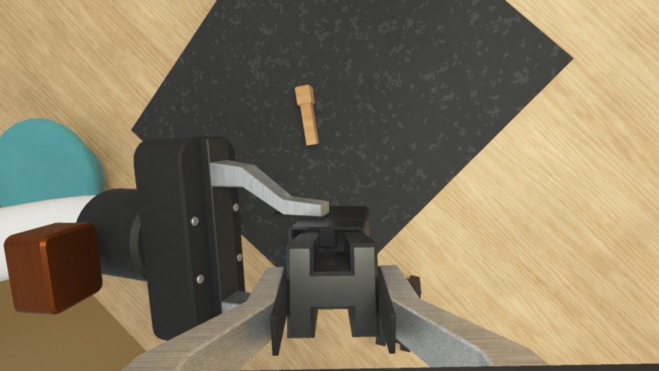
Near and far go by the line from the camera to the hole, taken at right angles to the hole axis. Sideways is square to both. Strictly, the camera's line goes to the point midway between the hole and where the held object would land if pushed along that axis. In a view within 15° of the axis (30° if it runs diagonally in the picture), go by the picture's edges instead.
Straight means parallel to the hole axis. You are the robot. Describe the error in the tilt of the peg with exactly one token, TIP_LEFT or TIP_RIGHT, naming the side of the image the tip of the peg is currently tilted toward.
TIP_LEFT
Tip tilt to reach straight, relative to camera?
14.6° toward the camera.
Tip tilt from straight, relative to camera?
14.6° away from the camera.
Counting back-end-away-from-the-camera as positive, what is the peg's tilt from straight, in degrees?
-14.6 degrees
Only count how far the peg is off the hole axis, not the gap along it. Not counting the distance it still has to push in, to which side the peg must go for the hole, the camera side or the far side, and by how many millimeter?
To the far side, 3.5 mm.
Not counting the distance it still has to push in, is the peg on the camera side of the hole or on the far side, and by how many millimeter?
On the camera side, 3.5 mm.
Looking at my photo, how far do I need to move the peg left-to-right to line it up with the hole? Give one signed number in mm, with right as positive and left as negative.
-2.1 mm
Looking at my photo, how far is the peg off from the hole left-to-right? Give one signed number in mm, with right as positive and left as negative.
+2.1 mm
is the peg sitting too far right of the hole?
yes
